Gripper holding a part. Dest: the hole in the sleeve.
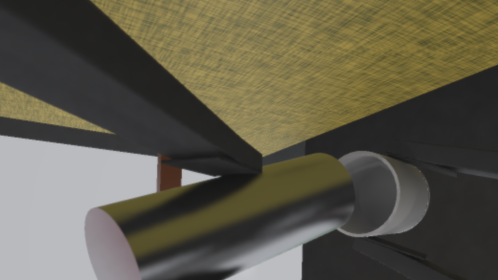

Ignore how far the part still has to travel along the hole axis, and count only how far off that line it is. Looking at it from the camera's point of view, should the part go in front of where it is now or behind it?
front
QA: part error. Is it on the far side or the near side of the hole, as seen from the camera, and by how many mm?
Far side, 8 mm
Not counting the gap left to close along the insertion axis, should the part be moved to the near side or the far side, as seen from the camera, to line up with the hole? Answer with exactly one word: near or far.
near
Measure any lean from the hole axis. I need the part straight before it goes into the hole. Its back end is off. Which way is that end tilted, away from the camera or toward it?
Away from the camera.
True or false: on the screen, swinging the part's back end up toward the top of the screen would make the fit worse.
False
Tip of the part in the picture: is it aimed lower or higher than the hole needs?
higher
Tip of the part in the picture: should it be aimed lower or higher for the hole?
lower
